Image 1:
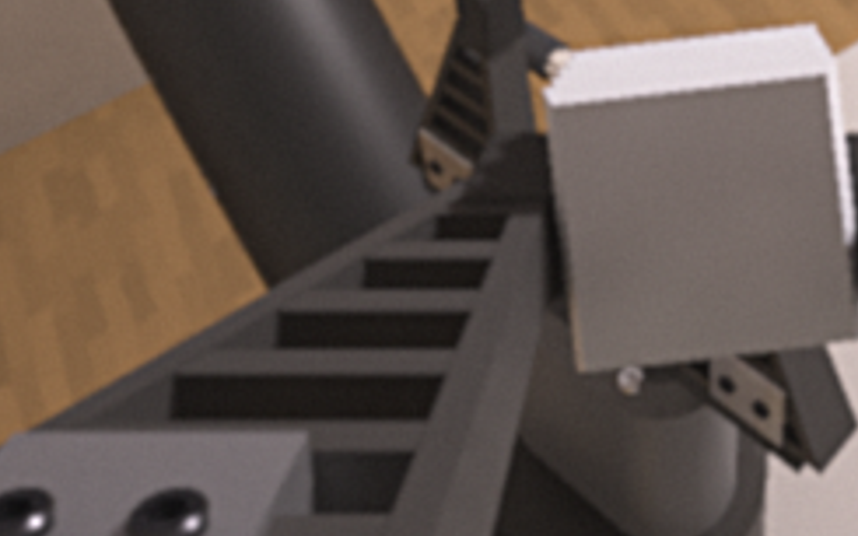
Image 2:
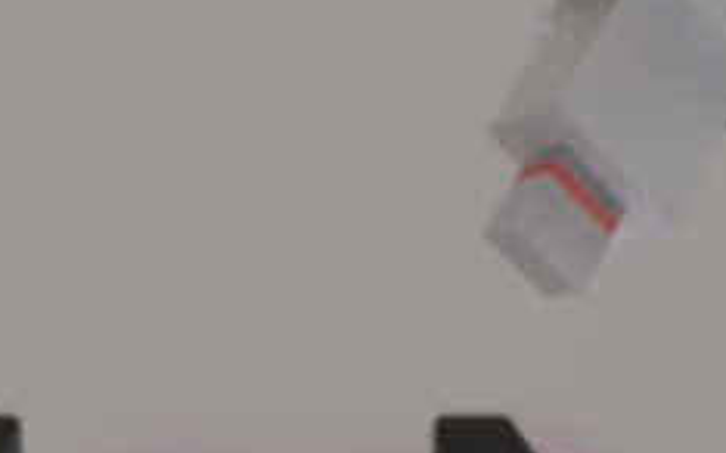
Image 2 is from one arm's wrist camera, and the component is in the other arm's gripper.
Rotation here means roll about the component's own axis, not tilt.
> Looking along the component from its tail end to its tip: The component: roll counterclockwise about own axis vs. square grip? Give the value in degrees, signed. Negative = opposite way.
7
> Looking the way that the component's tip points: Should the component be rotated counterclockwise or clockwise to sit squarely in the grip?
clockwise
